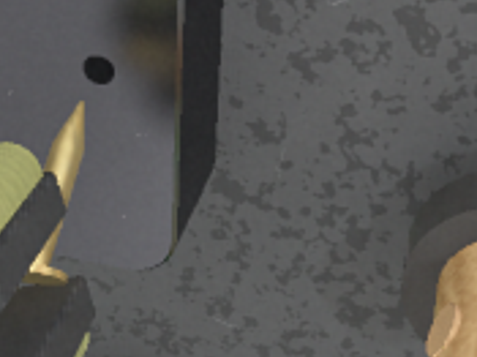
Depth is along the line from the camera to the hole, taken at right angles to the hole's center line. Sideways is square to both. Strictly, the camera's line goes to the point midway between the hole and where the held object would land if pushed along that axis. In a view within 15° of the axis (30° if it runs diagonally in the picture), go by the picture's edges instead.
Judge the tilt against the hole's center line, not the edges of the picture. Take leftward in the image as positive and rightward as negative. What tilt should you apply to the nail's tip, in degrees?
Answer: -20°
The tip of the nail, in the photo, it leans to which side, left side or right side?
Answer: left
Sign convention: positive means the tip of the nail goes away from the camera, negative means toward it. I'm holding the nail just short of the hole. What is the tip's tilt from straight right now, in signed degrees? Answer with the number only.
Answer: -28
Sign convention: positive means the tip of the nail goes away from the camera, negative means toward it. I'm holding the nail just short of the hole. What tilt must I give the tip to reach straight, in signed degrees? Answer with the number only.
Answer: 28
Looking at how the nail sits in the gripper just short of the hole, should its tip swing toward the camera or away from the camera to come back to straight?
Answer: Its tip should swing 28° away from the camera.
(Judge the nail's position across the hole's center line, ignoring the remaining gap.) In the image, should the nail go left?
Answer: Yes
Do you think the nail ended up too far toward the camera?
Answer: No
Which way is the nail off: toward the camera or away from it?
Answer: Away from the camera, 0.9 mm.
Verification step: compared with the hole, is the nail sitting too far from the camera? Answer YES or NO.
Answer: YES
